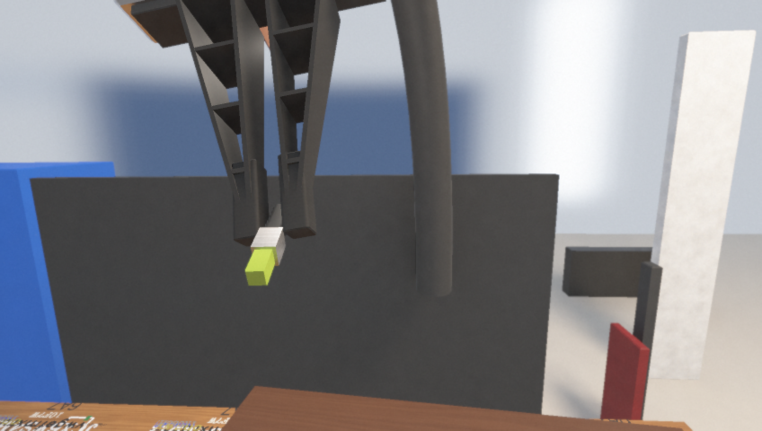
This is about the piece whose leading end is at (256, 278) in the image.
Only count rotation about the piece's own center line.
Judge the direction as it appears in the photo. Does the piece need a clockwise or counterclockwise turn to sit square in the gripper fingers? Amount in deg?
counterclockwise, 10°

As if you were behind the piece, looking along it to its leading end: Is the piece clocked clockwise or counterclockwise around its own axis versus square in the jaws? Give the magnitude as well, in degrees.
counterclockwise, 10°
